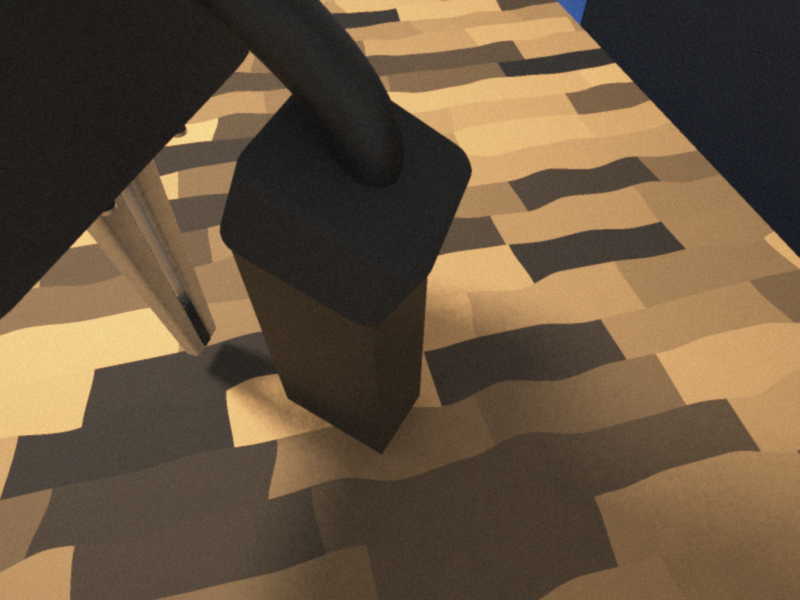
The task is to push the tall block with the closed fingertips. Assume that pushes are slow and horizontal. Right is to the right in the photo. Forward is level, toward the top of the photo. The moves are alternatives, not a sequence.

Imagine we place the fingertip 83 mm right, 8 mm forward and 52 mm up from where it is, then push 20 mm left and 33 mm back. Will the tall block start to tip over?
Yes

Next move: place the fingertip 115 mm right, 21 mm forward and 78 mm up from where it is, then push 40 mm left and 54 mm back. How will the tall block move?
It starts to tip over.
